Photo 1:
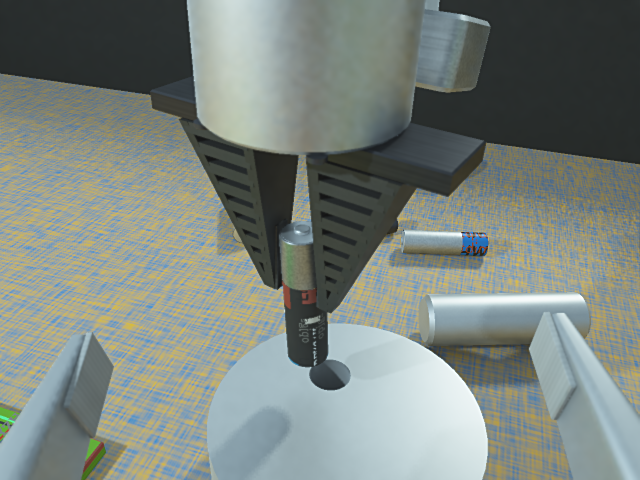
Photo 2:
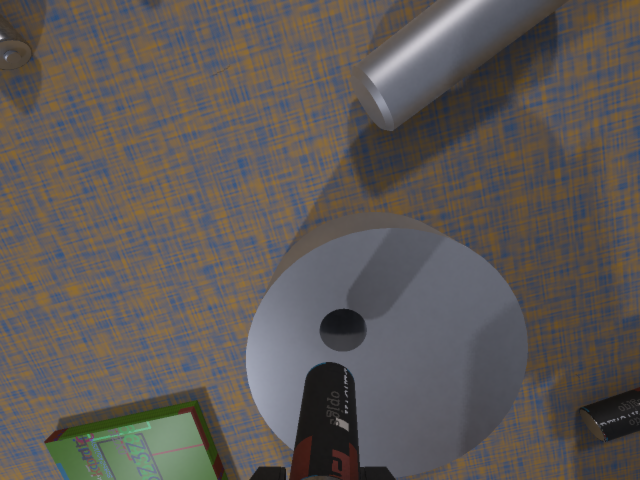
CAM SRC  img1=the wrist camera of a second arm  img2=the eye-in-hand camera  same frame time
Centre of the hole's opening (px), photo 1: (329, 374)
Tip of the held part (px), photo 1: (308, 353)
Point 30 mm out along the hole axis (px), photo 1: (333, 312)
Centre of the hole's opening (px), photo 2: (343, 330)
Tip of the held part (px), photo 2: (329, 382)
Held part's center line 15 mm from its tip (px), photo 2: (327, 425)
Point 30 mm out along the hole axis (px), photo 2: (351, 395)
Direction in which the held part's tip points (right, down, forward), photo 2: [0.06, -0.24, 0.97]
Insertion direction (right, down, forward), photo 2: [0.00, -0.22, 0.97]
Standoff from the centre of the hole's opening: 15 mm
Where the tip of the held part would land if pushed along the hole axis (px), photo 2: (328, 352)
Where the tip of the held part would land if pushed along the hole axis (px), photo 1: (307, 383)
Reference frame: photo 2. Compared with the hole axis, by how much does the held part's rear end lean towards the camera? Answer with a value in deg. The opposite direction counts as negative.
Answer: -1
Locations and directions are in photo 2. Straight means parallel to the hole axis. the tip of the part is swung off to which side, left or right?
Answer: right
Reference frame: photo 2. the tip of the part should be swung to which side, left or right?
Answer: left
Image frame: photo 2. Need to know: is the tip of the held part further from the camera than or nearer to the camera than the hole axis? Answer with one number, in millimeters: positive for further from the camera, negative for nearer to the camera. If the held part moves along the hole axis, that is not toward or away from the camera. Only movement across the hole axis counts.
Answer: 8
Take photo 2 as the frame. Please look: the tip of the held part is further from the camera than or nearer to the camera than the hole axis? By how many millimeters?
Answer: 8 mm further
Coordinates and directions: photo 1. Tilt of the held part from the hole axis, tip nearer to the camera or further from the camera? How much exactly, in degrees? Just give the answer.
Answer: 1° nearer
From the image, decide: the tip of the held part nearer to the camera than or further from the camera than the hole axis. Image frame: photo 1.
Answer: Nearer
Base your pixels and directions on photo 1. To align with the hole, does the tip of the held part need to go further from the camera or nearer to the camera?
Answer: Further
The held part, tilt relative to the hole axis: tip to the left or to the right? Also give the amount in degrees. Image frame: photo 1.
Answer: 3° right
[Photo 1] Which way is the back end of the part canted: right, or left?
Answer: It's canted left.
